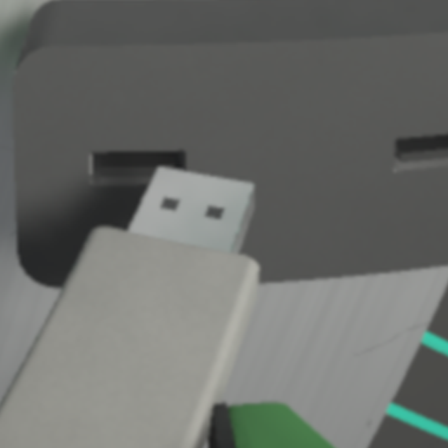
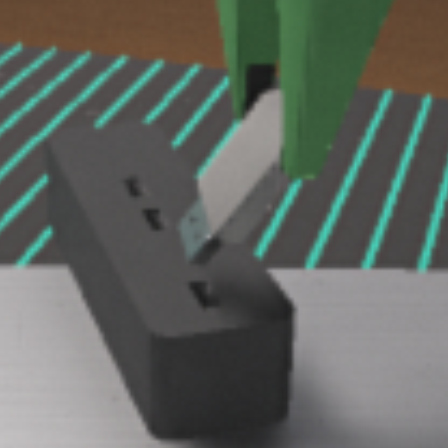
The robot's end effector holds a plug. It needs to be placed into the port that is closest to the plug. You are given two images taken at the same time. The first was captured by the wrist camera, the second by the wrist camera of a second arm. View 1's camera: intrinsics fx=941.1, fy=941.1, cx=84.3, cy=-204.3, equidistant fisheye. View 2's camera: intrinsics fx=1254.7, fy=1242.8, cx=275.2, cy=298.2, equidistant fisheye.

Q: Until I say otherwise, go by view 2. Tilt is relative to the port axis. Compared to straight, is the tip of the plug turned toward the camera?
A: No

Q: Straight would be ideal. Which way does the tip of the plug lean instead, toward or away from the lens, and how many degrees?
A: Away from the lens, 14°

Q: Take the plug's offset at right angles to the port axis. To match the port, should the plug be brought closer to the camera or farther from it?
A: Closer

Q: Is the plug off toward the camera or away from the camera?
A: away from the camera

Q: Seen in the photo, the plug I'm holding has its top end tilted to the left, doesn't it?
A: No

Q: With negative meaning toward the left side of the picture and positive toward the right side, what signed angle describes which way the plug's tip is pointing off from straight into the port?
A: -29°

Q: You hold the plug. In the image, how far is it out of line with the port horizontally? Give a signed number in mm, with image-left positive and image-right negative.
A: +3 mm

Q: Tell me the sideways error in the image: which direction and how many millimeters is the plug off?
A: Left, 3 mm

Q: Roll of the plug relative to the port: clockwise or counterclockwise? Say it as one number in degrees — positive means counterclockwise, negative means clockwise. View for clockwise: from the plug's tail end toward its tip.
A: 0
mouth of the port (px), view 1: (138, 167)
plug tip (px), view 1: (206, 186)
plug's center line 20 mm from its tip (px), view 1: (152, 316)
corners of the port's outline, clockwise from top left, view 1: (90, 151), (186, 150), (185, 183), (90, 184)
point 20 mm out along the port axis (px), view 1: (145, 236)
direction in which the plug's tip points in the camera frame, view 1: [0.37, -0.39, 0.84]
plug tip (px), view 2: (191, 245)
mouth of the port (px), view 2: (204, 294)
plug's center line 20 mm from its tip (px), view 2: (236, 189)
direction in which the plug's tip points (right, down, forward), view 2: [-0.54, 0.61, 0.58]
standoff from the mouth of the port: 9 mm
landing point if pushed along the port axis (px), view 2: (190, 278)
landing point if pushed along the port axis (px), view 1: (198, 159)

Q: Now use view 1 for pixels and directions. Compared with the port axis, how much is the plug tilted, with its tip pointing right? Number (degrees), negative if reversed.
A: 25

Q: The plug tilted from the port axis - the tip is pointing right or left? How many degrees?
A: 25° right
